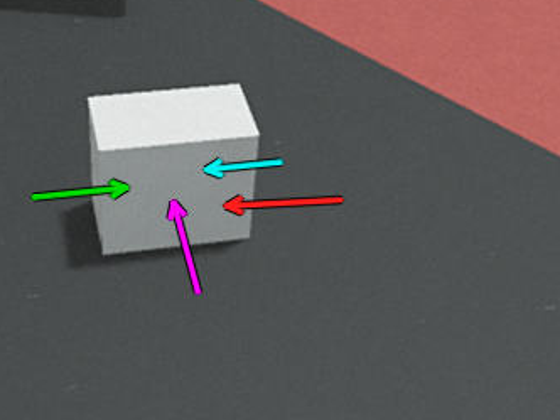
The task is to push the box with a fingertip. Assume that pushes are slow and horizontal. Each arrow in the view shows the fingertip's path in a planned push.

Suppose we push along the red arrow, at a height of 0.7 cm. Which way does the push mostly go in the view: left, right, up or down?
left

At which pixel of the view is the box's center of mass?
[170, 169]

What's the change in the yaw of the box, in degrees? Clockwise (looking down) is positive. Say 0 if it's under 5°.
0
